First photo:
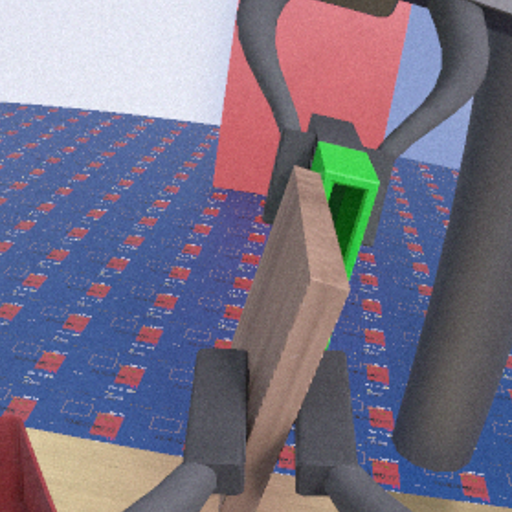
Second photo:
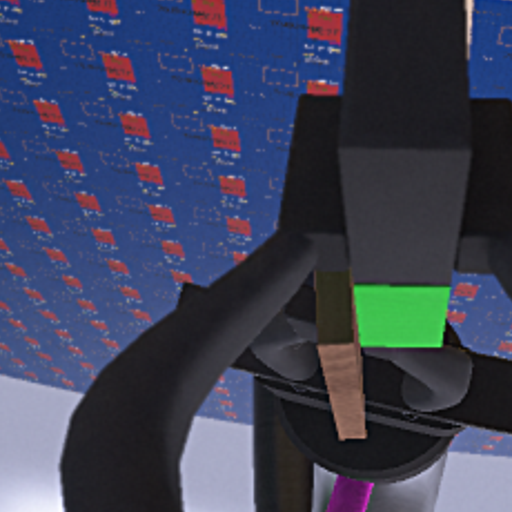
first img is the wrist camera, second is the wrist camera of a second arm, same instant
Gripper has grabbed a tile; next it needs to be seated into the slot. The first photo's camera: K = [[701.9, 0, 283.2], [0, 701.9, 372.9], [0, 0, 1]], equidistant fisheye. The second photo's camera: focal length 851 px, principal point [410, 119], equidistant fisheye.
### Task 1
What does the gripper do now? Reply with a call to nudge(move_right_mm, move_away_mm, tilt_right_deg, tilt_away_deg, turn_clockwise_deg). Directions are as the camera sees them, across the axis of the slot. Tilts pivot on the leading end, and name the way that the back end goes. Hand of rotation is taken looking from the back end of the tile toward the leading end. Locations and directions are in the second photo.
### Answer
nudge(12.5, 1.8, 0, 2, -5)
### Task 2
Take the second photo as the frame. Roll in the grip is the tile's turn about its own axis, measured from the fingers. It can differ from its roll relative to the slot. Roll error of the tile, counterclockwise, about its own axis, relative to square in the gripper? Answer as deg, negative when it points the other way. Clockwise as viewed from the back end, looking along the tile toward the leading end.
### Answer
-17.7
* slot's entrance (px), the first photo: [322, 280]
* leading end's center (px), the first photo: [273, 261]
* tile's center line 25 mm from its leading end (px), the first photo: [274, 309]
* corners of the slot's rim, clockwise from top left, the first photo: [333, 183], [365, 191], [311, 365], [283, 359]
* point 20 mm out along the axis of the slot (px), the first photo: [327, 322]
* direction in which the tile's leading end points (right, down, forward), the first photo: [-0.02, -0.52, 0.85]
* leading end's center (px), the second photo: [330, 219]
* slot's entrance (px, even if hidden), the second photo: [403, 201]
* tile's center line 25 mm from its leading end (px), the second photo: [339, 281]
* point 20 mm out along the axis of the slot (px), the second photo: [402, 250]
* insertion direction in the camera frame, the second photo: [0.02, -0.55, -0.83]
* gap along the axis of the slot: 1.8 mm
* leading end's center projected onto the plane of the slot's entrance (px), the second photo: [330, 214]
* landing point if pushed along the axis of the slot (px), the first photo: [273, 257]
